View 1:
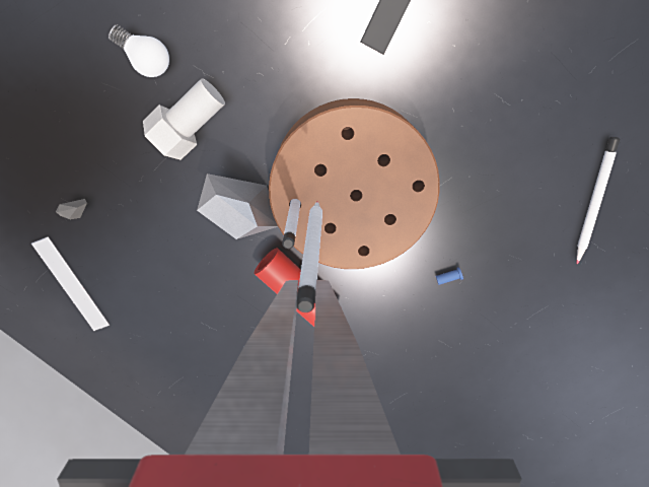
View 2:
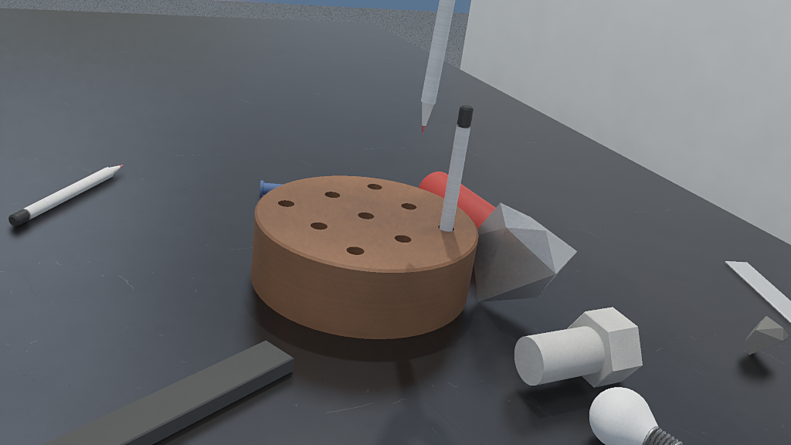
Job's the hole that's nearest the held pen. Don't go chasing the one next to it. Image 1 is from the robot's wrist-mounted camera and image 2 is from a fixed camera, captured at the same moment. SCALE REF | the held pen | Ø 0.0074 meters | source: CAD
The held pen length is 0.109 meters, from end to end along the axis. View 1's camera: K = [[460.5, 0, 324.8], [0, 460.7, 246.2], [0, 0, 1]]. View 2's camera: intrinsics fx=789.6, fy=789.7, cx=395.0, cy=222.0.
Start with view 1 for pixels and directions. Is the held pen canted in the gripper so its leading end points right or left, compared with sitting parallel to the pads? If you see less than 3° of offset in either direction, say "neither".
neither
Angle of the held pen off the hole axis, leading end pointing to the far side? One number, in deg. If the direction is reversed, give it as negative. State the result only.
-3.3
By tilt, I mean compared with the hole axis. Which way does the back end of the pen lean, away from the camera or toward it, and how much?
Away from the camera, 3.3 degrees.
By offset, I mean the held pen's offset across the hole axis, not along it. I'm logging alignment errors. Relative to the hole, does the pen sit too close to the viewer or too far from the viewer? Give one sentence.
It sits too far from the viewer.
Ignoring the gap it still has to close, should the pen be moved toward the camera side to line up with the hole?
Yes
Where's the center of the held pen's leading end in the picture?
(317, 201)
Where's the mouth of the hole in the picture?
(320, 170)
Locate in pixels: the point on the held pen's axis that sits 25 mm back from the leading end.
(315, 218)
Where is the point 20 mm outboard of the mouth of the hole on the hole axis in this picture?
(320, 178)
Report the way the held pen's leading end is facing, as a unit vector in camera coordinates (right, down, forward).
[0.03, -0.47, 0.88]
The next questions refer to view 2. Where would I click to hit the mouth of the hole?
(402, 238)
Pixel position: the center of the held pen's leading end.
(422, 133)
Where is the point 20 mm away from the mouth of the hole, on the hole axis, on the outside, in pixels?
(408, 204)
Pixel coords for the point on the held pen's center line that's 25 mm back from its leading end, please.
(431, 84)
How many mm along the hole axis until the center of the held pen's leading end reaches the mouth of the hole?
58.6 mm
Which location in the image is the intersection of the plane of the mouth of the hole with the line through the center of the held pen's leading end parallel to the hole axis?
(406, 237)
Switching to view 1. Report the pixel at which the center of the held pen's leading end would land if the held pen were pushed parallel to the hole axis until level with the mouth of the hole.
(318, 174)
